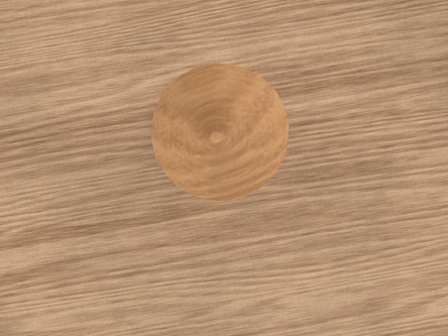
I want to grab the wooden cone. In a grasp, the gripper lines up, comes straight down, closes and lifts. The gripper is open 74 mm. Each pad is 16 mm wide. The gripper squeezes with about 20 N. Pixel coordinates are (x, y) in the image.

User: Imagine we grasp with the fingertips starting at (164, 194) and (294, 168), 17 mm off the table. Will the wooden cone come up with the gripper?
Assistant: No
